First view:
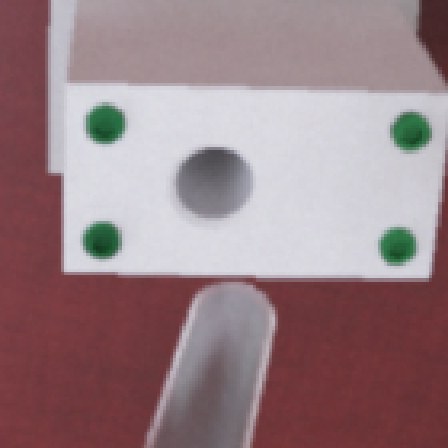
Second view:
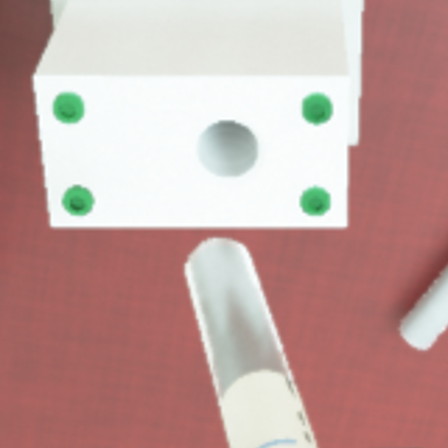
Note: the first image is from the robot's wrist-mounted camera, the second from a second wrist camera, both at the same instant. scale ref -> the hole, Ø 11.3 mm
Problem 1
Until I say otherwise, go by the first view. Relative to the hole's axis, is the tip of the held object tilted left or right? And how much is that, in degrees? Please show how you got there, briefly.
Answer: Tip at (233, 315)
20 mm back along its center line: (208, 408)
If it were straight, that would be at (245, 409)
The difference has a component of 37.1 px left
At about 9.67 px/mm, that's 37.1 / 9.67 = 3.8 mm
Its back end leans asin(3.8 / 20) = 11° that way, so its tip points right
Answer: Right, 11°
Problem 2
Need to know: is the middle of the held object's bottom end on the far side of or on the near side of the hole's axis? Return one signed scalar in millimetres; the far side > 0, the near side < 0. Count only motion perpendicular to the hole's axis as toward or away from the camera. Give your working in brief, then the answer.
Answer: The first view: tip at (233, 315), hole at (215, 186)
The second view: tip at (217, 264), hole at (227, 152)
Let g be the gap along the axis, d the offset away from the first view's camera, and s the offset to the right in the first view
s ≈ 0.1 mm
In the first view it looks 15.1 mm out along the axis: 0.41 g + 0.91 d = 15.1
In the second view it looks 16.9 mm out along the axis: 0.42 g - 0.87 d + 0.26 s = 16.9
Solving: g = 38.6 mm, d = -0.8 mm
Answer: -0.8
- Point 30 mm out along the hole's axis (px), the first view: (229, 287)
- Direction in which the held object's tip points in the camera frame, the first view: [0.23, -0.33, 0.91]
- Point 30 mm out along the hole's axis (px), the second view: (219, 233)
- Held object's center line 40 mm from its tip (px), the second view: (264, 417)
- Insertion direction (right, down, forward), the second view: [-0.01, -0.55, 0.84]
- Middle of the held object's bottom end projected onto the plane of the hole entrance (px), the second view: (227, 156)
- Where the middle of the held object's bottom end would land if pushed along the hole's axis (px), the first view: (215, 181)
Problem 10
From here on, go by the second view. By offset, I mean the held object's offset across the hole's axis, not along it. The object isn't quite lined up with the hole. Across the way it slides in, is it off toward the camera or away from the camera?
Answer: away
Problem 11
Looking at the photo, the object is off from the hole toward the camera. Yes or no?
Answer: No
